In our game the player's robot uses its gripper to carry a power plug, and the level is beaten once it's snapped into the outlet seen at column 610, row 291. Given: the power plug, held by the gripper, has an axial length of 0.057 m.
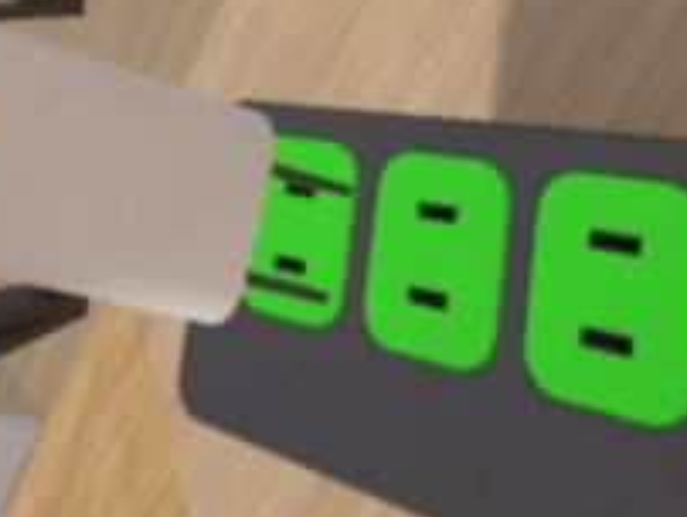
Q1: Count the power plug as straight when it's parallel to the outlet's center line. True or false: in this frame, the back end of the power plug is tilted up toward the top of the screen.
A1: True
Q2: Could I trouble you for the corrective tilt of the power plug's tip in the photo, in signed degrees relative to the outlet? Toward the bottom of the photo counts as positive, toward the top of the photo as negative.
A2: -4°
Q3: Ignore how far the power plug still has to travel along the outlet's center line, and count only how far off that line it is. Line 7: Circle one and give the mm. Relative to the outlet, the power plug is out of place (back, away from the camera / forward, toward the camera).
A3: Back, away from the camera, 10.8 mm
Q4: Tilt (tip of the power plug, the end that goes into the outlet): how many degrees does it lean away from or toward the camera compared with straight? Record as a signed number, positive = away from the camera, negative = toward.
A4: -3°
